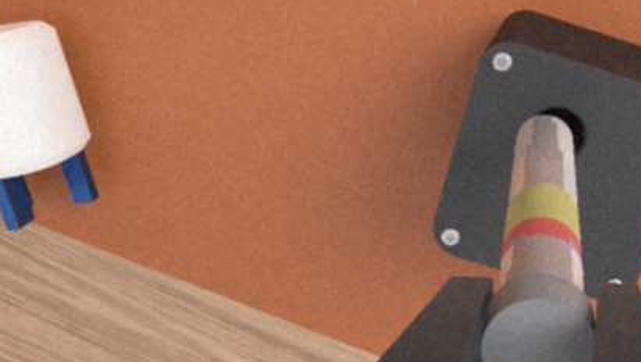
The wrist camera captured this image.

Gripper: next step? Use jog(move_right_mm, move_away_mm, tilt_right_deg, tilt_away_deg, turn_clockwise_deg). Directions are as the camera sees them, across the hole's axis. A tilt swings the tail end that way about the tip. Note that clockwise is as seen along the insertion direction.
jog(2.6, 2.0, -3, 0, 0)
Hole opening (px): (556, 135)
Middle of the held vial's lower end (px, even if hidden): (544, 141)
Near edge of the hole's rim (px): (561, 108)
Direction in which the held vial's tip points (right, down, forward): [-0.01, -0.36, 0.93]
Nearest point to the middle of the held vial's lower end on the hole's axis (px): (553, 151)
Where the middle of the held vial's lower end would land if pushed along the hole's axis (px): (547, 125)
